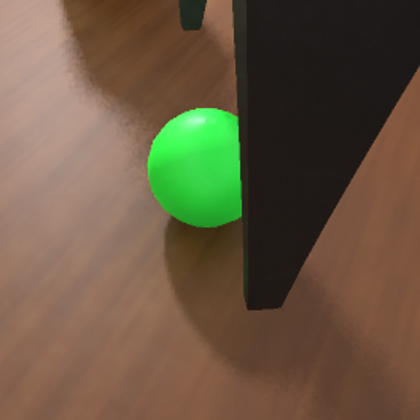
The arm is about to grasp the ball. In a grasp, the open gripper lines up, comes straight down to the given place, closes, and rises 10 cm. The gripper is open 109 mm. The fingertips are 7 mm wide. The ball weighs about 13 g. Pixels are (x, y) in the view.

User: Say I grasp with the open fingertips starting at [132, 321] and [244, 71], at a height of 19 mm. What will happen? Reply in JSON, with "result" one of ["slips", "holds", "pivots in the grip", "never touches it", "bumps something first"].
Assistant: {"result": "holds"}
